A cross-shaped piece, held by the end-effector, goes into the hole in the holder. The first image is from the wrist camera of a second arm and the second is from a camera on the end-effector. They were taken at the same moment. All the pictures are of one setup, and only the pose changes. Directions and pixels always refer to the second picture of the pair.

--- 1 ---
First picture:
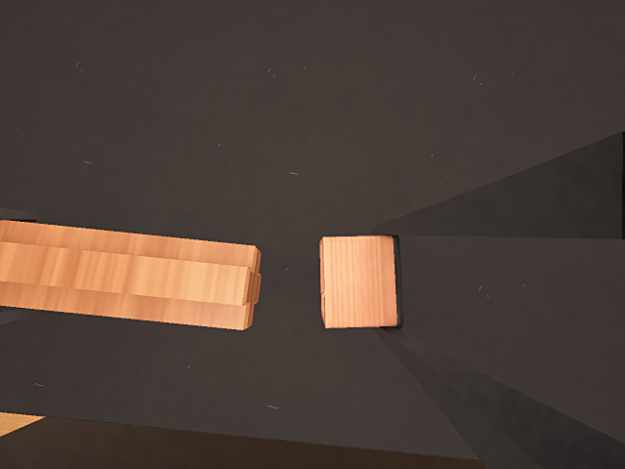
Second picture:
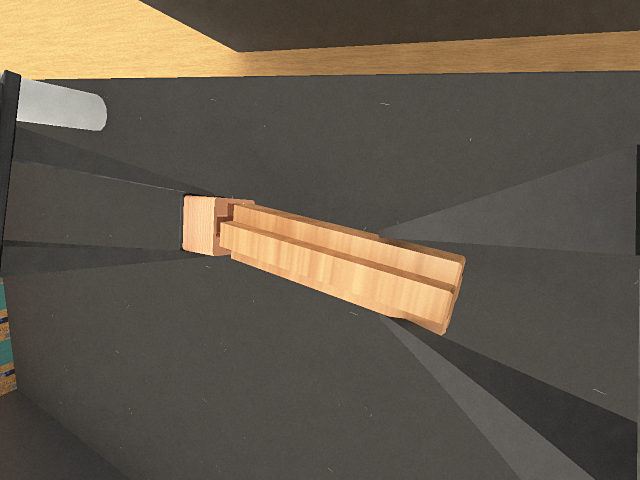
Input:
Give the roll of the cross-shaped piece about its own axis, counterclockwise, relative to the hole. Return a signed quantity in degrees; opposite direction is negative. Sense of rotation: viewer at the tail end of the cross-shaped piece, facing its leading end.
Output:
6.1
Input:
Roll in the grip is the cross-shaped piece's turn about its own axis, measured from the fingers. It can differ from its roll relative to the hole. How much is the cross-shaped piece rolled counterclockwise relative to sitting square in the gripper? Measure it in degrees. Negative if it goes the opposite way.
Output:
7.2
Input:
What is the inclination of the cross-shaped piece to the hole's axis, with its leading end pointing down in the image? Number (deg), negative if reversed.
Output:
-7.3
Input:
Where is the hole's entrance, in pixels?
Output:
(235, 226)
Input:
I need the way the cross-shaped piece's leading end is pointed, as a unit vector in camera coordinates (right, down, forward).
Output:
[-0.85, -0.24, 0.47]

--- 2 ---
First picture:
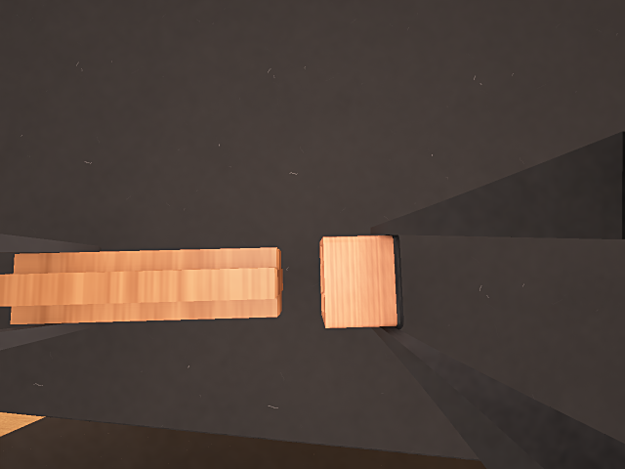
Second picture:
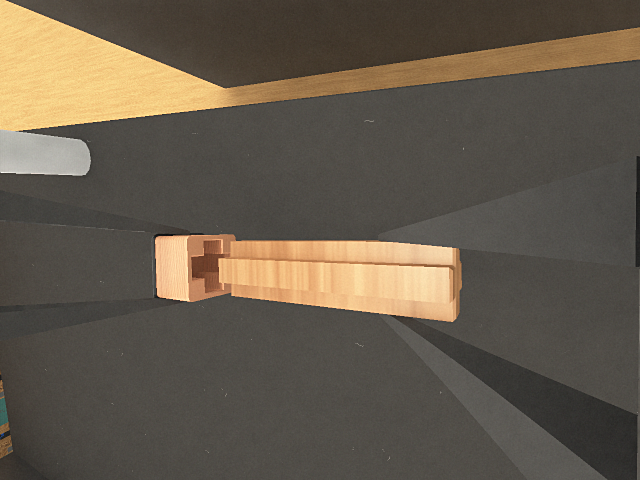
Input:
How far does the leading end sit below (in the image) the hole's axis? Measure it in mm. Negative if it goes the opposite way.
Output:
0.0
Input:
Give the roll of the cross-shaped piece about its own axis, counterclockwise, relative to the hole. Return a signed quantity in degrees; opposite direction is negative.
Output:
0.0
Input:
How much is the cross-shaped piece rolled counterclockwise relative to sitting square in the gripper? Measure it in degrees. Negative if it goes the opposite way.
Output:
0.0
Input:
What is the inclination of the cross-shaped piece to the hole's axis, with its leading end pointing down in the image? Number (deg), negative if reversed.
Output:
0.0
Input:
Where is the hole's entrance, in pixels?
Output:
(214, 265)
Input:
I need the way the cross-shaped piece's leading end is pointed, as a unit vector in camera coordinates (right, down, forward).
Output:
[-0.87, 0.00, 0.50]
